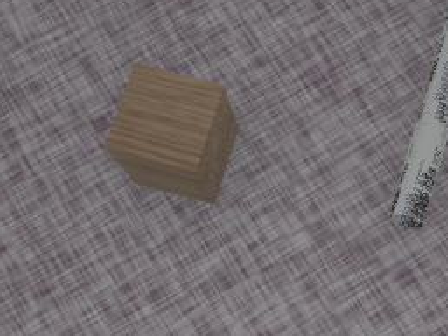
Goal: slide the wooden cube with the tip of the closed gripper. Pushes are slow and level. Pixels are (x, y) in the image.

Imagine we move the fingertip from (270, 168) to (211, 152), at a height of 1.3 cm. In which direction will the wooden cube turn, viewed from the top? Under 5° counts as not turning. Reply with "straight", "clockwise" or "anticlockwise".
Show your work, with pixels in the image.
In the image, it goes mostly left.
The center of mass is at (176, 137). Projected to the push's height, it's at (180, 144).
The push's line passes through the center of mass.
Pushing left, through the center of mass, slides it with almost no turn.
Answer: straight
